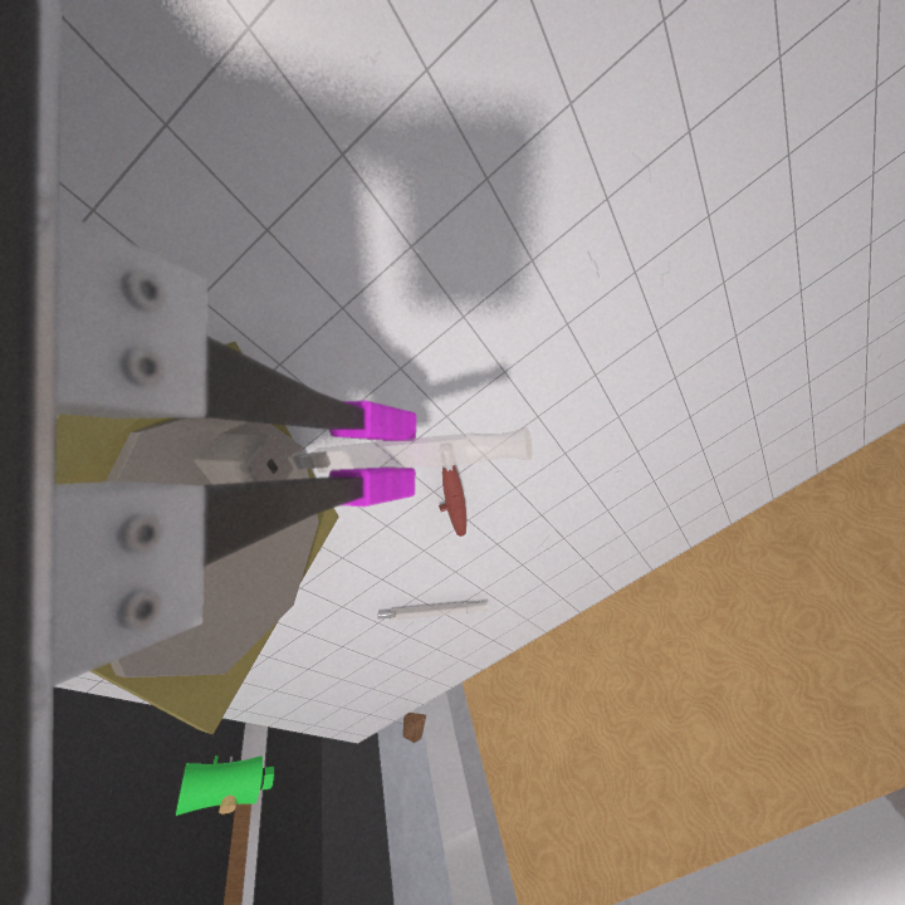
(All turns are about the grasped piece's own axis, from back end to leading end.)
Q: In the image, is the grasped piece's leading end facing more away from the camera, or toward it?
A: Away
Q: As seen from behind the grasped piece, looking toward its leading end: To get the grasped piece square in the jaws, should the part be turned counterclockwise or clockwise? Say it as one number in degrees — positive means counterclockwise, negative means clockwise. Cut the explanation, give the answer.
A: -29
